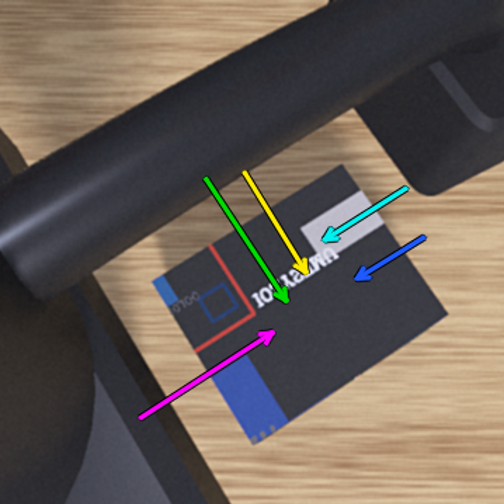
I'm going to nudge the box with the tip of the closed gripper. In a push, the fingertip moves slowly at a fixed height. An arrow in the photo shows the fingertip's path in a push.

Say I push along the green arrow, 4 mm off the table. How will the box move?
It slides along with almost no turn.

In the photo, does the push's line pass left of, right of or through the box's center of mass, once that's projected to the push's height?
Through it

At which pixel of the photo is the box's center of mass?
[299, 309]

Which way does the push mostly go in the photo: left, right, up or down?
down

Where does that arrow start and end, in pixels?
From [205, 178] to [286, 300]
